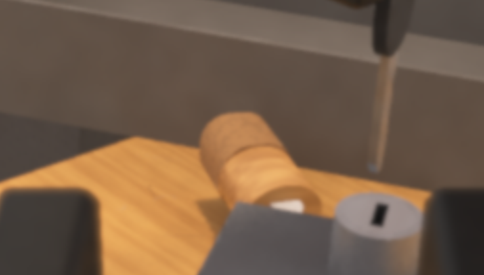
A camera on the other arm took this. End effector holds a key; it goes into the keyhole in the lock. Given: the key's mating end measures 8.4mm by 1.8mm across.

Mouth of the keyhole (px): [379, 214]
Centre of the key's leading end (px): [375, 169]
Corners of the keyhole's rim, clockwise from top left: [376, 202], [389, 205], [382, 227], [369, 225]
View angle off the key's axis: 62.9°
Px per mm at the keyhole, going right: 5.0
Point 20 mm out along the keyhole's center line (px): [391, 123]
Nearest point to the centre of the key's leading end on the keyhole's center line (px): [386, 162]
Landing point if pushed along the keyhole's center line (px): [368, 221]
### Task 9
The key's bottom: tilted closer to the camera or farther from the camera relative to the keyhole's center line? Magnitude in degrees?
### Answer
0.0°
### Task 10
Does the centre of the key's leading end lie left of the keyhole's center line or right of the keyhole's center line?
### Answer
Left
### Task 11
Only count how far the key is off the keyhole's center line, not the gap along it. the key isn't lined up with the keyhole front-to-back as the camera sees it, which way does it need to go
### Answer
back, away from the camera
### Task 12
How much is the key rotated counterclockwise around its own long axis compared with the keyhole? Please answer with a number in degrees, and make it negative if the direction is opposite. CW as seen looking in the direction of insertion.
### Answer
-5.9
